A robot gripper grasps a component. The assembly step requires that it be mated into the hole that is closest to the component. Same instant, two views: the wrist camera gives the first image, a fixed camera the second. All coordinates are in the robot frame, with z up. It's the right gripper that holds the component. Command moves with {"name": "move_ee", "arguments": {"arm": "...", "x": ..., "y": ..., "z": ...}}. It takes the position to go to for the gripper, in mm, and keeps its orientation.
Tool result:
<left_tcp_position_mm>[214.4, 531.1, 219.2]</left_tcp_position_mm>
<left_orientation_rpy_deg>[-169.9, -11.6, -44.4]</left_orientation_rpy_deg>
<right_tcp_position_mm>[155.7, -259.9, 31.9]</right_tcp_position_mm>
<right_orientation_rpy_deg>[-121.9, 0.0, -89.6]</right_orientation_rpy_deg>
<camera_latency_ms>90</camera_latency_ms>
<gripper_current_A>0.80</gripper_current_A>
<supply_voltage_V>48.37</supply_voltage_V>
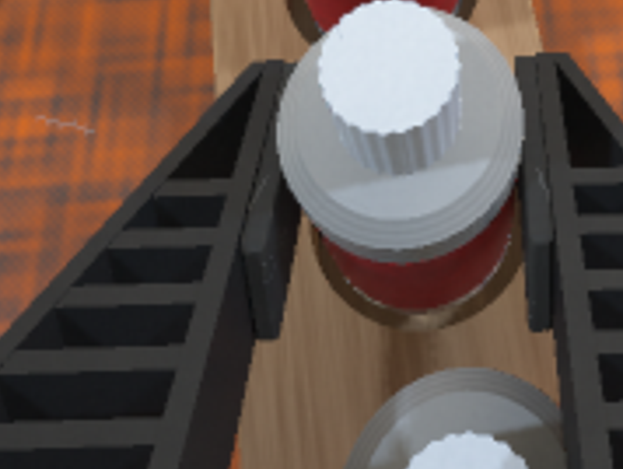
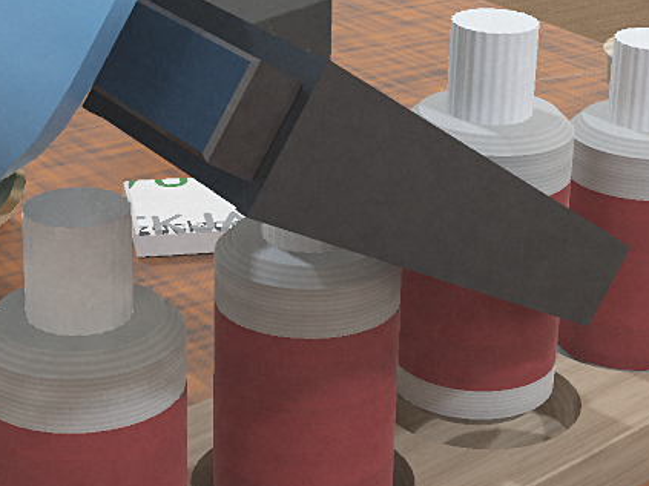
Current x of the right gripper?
155.7

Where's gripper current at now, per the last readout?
0.80 A

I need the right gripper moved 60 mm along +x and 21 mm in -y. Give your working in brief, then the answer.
Now at [155.7, -259.9, 31.9]
Move by [60.0, -21.0, 0.0]
x: 155.7 + 60.0 = 215.7
y: -259.9 - 21.0 = -280.9
z: 31.9 + 0.0 = 31.9
Answer: {"name": "move_ee", "arguments": {"arm": "right", "x": 215.7, "y": -280.9, "z": 31.9}}
